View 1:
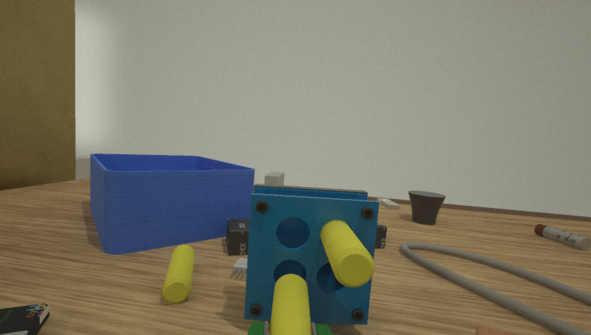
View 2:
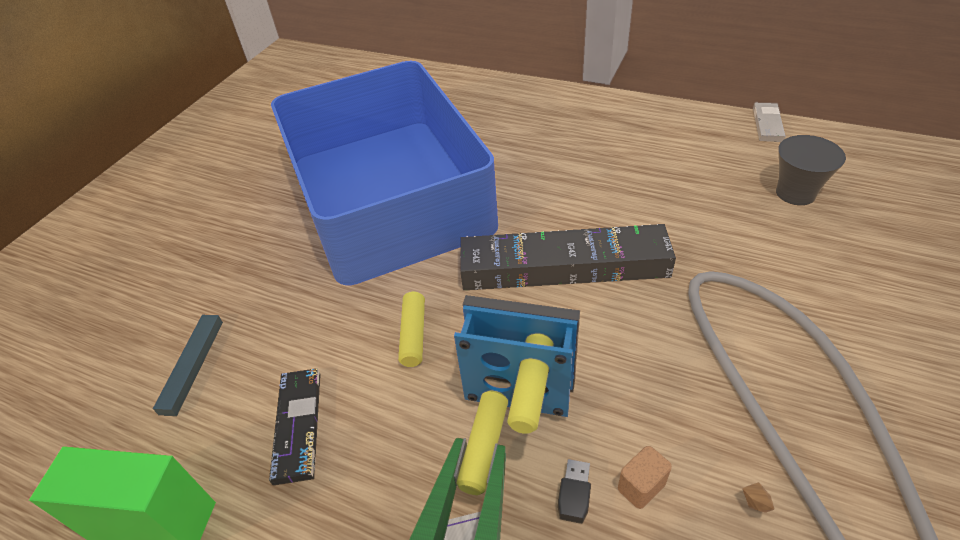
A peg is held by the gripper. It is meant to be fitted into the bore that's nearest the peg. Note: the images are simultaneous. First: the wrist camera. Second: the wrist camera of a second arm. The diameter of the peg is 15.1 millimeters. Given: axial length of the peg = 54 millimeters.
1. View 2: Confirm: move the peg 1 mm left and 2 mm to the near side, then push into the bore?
Not yet. Tilt the peg's back end 3° to the near side, pivoting on its tip. Then make that move, and slide it straight in.
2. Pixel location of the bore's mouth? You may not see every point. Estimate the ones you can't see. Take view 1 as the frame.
(290,275)
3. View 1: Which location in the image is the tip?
(291,287)
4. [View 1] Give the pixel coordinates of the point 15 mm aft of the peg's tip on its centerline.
(290,308)
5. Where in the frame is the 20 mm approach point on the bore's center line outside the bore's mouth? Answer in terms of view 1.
(291,298)
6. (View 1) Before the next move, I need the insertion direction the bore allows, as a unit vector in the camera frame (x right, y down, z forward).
[-0.03, -0.09, 1.00]
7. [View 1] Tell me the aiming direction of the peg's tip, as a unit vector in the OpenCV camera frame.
[0.01, -0.14, 0.99]
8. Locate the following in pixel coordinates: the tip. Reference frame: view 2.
(495,396)
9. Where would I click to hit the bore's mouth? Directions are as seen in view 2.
(497,383)
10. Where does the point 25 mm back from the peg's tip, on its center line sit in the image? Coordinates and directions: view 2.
(484,437)
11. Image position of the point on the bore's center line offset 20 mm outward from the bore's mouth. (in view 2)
(489,414)
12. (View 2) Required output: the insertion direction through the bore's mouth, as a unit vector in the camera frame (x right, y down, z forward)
[0.23, -0.72, 0.66]
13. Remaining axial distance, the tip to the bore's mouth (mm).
7 mm
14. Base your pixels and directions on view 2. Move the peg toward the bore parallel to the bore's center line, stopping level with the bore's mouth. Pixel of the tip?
(498,385)
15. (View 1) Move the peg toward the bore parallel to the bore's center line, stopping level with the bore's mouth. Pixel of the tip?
(290,280)
